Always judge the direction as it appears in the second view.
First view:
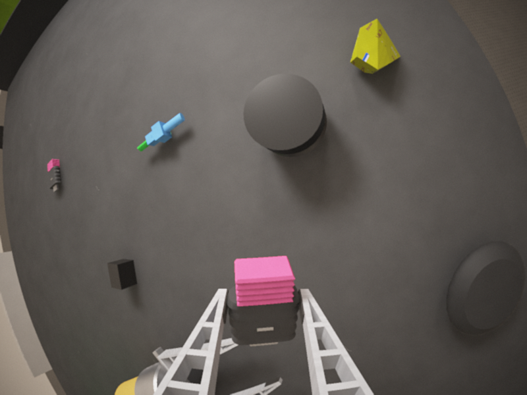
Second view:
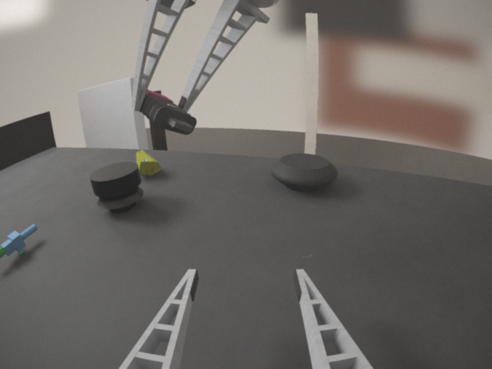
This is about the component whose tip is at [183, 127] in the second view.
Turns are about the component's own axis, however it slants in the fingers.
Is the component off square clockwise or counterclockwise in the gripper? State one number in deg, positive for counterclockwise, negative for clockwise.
-7
